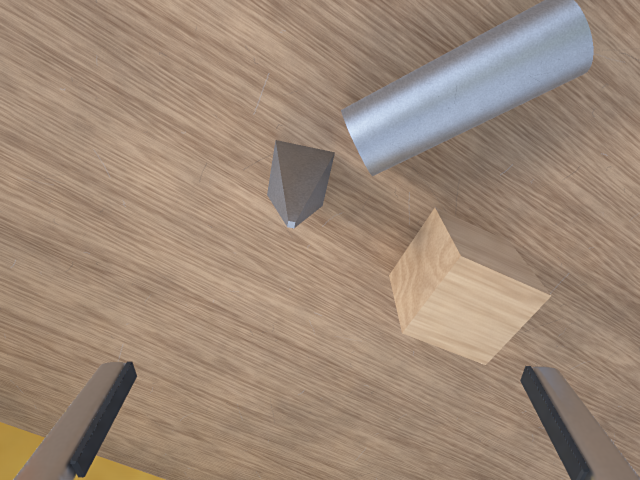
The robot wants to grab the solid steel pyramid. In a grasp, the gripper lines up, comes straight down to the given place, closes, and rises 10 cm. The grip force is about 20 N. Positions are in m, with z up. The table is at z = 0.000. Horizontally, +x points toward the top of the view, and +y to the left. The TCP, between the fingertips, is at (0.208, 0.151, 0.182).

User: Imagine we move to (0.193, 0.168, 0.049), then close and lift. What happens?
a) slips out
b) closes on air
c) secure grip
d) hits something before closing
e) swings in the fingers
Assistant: c

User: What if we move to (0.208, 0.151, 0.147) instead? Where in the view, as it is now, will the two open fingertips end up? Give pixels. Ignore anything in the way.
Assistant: (181, 282) and (475, 284)

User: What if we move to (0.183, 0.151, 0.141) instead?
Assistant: (199, 327) and (456, 330)

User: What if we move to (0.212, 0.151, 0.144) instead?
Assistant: (182, 266) and (474, 268)

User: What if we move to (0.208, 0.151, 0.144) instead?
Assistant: (185, 275) and (471, 277)

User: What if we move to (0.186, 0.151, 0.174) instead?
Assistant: (165, 398) and (490, 402)

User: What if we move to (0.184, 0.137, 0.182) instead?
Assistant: (205, 431) and (551, 436)

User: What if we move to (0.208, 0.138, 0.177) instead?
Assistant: (193, 353) and (564, 357)
